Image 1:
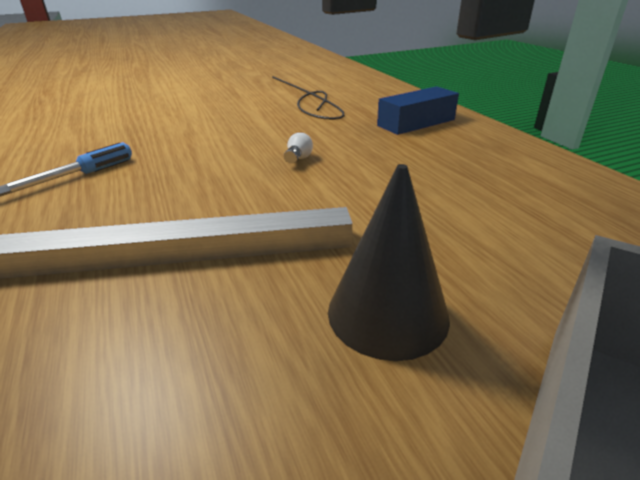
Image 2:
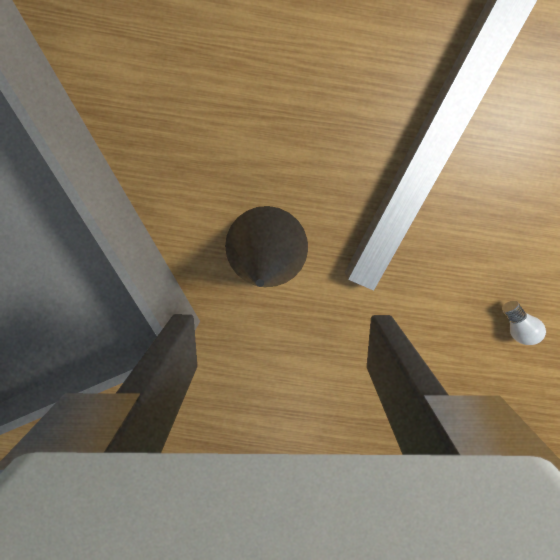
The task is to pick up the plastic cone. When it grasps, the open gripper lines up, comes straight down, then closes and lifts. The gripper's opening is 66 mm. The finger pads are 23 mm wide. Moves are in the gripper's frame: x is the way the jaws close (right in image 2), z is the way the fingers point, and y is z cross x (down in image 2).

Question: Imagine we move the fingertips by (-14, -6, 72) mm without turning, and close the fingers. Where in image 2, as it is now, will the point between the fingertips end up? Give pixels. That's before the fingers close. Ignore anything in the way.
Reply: (257, 271)

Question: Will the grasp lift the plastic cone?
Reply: Yes.

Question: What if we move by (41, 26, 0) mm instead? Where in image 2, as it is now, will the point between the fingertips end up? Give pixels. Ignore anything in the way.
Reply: (381, 398)

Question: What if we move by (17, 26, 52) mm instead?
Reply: (313, 339)

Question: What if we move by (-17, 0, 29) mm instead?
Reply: (245, 311)

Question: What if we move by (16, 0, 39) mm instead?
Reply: (315, 303)
